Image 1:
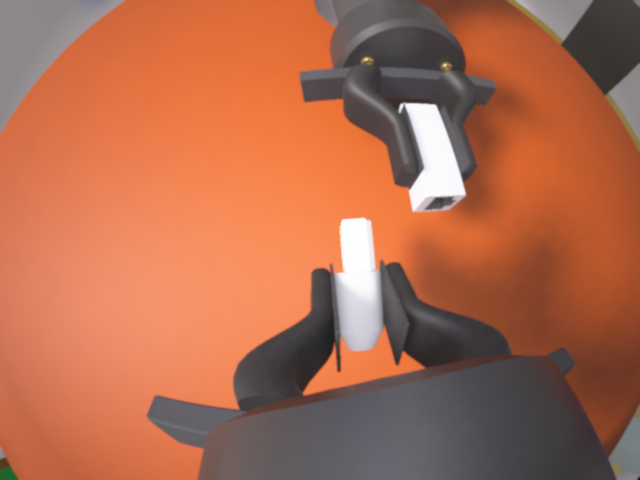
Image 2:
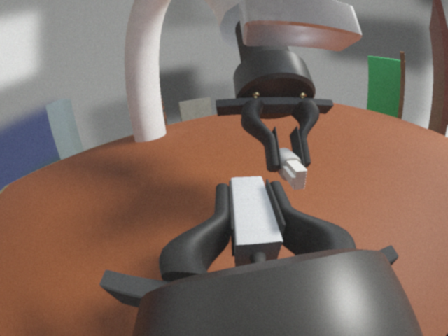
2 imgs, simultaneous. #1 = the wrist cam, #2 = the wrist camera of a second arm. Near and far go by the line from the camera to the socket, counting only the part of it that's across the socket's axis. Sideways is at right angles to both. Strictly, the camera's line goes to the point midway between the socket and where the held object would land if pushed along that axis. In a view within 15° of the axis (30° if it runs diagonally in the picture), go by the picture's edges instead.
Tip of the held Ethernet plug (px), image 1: [351, 223]
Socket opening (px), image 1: [438, 203]
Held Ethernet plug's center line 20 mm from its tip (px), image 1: [357, 288]
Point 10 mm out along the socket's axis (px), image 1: [444, 232]
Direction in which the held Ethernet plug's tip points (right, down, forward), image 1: [-0.07, -0.99, 0.14]
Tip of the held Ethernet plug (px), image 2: [300, 180]
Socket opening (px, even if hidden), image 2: [245, 190]
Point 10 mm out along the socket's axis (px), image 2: [243, 179]
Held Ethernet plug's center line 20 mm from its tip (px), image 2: [288, 166]
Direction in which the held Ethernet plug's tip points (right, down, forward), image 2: [0.00, 0.38, -0.92]
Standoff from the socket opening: 5 mm
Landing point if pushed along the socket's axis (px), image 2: [303, 185]
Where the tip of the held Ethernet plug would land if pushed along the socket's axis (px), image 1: [350, 208]
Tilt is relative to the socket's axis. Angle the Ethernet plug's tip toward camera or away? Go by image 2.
away
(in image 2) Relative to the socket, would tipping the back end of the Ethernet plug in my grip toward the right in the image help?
Yes
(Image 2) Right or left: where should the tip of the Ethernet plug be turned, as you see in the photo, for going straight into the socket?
left
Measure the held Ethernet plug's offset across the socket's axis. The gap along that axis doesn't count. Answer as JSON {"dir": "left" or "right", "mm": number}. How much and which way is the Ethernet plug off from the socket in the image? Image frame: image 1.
{"dir": "left", "mm": 29}
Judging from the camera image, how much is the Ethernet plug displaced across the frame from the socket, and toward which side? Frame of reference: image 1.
29 mm toward the left
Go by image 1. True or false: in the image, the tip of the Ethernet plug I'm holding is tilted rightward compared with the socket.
True
